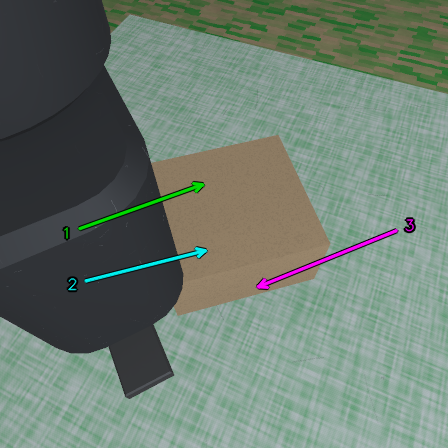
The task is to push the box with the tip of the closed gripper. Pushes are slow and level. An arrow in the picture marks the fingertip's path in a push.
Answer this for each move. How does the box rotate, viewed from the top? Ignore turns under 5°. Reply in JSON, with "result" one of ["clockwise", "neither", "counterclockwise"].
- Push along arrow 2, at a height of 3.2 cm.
{"result": "counterclockwise"}
